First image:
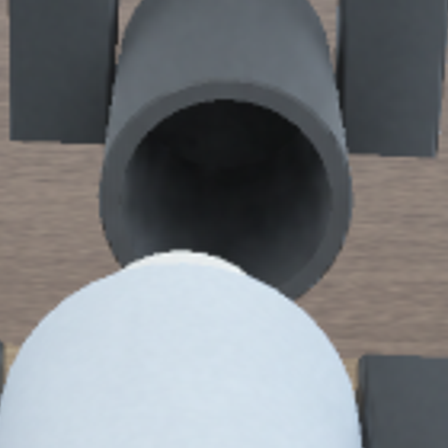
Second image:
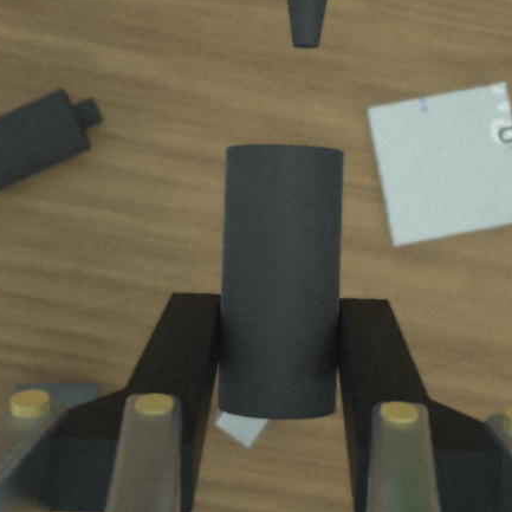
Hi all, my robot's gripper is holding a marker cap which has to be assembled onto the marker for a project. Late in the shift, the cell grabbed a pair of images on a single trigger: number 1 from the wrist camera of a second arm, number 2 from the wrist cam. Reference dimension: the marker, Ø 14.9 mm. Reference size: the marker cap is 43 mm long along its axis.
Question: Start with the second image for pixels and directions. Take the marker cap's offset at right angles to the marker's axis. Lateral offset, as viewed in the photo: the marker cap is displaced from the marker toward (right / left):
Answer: Left

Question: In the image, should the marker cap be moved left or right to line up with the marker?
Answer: Right

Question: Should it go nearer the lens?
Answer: No
